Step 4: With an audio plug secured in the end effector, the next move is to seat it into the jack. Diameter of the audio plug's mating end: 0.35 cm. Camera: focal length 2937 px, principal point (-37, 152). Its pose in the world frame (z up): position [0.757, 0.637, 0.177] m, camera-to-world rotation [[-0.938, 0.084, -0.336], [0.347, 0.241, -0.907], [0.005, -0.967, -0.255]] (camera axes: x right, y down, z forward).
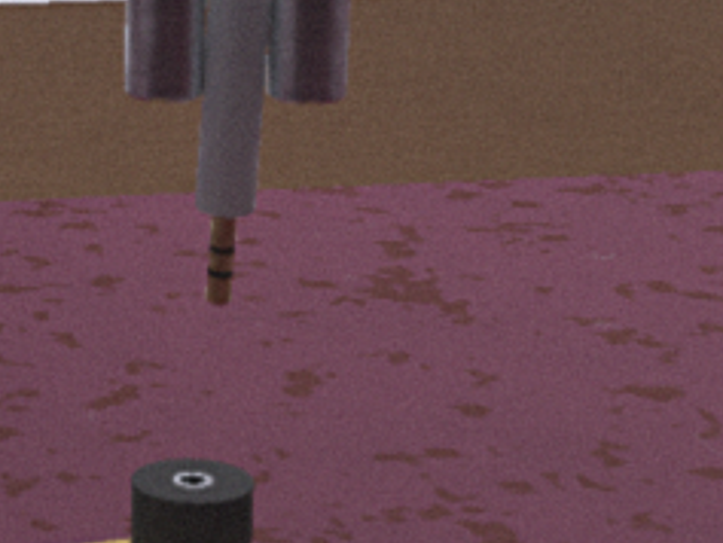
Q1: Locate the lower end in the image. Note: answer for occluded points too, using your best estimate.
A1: (218, 302)

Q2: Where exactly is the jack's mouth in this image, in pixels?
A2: (192, 480)

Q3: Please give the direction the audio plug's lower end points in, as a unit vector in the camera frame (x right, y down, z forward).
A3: [-0.04, 0.95, 0.31]

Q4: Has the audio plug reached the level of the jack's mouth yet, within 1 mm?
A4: no

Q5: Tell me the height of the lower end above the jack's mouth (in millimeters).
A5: 26.5

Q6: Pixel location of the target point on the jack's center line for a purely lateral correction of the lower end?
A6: (197, 300)

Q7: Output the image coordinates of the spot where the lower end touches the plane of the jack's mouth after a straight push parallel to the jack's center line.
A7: (213, 482)

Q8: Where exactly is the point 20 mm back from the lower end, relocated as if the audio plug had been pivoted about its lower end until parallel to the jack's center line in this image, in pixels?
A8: (222, 163)

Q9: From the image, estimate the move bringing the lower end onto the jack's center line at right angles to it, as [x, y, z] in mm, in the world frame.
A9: [2.3, -1.8, 0.0]

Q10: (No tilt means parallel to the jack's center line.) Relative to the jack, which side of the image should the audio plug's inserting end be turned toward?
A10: Right

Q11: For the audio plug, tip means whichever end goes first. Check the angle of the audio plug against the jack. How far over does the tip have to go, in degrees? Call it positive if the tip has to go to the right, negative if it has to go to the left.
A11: +2°

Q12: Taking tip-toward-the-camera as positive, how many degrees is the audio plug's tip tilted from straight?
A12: -3 degrees

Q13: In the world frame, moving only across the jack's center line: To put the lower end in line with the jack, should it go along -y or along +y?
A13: -y

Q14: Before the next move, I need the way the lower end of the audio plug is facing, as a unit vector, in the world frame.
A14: [0.01, -0.07, -1.00]
